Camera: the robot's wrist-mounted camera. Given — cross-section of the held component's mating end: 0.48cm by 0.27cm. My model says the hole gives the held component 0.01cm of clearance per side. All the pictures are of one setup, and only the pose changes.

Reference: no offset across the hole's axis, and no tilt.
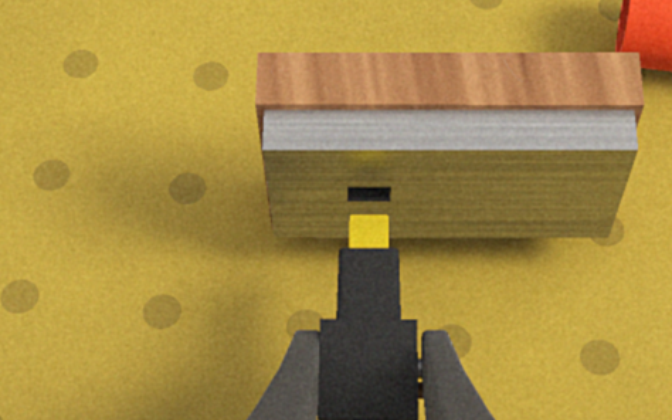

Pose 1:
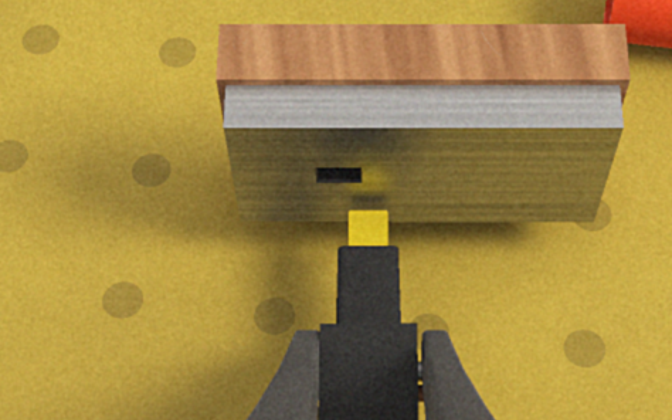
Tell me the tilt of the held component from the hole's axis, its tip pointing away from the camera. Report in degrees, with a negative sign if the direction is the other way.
-5

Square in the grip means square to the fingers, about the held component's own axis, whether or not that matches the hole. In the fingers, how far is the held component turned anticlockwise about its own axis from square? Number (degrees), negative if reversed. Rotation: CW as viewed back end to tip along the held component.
0

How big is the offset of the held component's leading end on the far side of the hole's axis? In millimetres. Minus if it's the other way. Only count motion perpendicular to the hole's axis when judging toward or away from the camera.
7.2

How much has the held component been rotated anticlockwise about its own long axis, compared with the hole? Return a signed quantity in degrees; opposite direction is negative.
0

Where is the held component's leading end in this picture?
(368, 215)

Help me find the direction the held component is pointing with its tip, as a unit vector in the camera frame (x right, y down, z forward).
[0.00, -0.94, 0.33]

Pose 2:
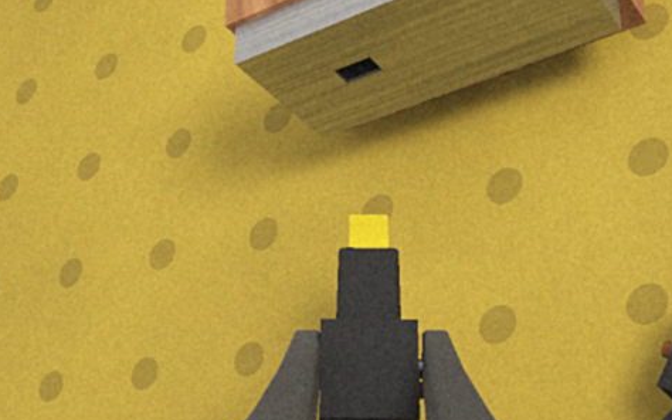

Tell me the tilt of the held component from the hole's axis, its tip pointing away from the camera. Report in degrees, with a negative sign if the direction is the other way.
2

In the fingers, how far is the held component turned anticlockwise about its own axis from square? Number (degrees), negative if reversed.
-1

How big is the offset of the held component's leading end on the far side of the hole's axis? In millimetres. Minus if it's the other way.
1.6

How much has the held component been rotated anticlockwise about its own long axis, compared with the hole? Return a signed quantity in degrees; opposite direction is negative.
-33

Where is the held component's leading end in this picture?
(368, 220)

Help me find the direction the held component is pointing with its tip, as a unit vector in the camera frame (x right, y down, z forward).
[0.00, -0.91, 0.42]

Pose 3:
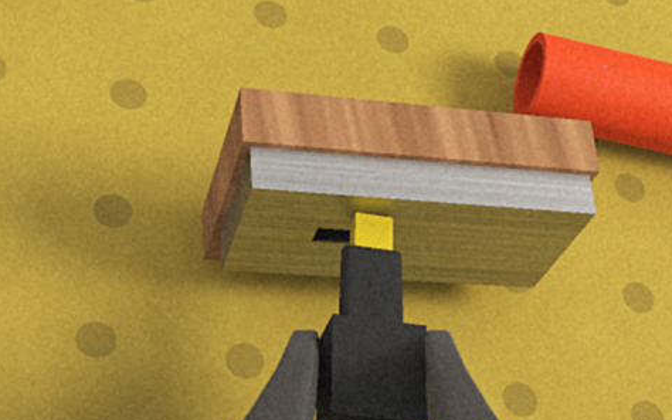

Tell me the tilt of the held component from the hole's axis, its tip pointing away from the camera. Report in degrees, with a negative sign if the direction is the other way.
1

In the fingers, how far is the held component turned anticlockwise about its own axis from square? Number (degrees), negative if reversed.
-15

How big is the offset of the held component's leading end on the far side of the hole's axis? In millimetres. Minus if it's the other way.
-3.7

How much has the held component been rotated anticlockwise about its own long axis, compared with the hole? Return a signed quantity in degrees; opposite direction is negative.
1

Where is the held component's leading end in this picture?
(371, 220)

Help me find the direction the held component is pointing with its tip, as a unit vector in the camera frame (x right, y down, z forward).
[0.01, -0.91, 0.42]

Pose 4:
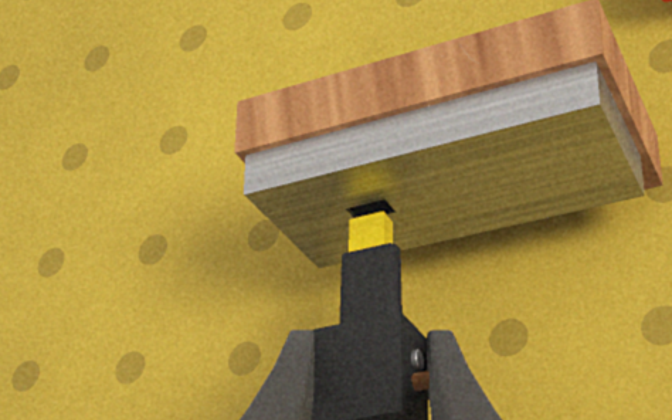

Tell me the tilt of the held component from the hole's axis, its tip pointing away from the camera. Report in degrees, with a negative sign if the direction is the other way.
0

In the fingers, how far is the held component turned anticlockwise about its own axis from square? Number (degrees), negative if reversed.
25

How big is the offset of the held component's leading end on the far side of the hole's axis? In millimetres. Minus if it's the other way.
-0.1

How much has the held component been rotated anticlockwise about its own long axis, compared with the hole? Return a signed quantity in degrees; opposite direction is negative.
0

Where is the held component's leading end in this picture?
(371, 220)

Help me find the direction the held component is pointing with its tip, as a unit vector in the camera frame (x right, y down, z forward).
[0.01, -0.91, 0.42]

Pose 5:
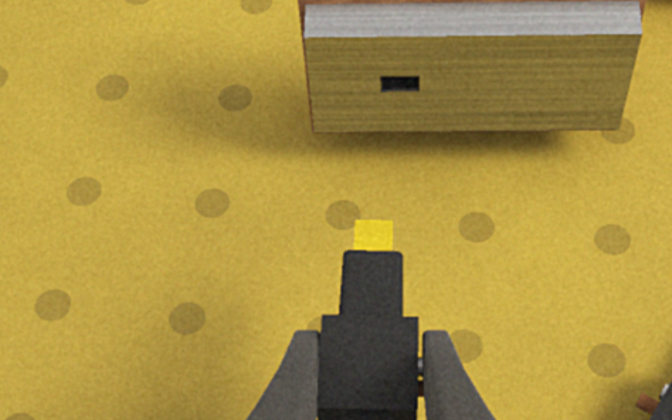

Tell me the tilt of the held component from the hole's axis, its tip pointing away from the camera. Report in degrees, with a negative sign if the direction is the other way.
3

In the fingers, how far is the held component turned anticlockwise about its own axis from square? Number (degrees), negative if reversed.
0

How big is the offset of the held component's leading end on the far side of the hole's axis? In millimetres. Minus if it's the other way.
-5.8

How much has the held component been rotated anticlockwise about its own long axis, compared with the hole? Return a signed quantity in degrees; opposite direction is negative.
-2

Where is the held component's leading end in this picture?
(373, 226)

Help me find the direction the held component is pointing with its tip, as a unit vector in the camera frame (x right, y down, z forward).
[0.03, -0.86, 0.50]

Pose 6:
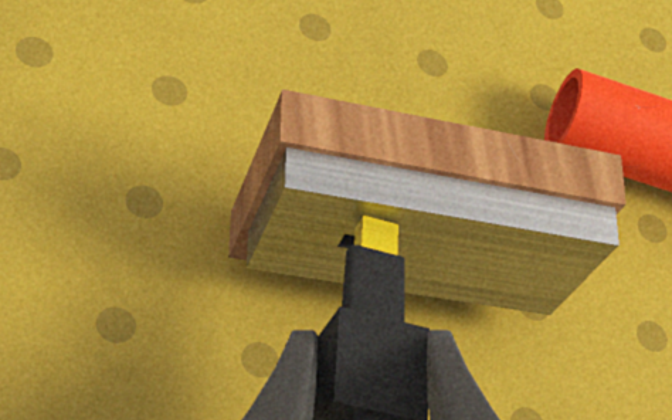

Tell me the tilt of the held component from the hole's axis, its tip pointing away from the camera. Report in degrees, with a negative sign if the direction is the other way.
4

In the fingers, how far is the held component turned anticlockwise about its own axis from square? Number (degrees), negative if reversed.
-22

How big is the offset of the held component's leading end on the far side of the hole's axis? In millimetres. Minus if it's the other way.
-5.1

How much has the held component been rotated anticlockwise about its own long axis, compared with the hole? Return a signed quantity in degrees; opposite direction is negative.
-4

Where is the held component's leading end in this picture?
(376, 225)

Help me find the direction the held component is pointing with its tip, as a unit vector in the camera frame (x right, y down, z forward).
[0.04, -0.87, 0.49]

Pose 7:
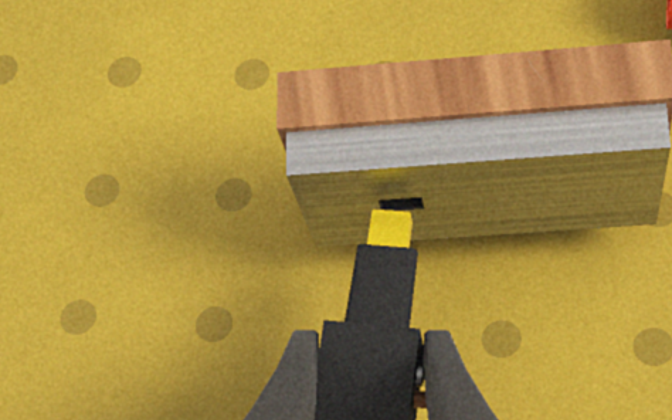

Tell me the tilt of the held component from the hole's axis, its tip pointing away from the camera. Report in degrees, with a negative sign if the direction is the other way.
-2

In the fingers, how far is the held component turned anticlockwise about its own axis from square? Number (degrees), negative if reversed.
7

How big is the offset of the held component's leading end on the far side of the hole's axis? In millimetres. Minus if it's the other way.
-1.4

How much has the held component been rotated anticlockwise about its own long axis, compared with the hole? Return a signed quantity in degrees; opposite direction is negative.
-1

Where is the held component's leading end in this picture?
(392, 215)

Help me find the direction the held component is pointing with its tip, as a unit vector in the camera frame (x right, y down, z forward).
[0.14, -0.94, 0.30]
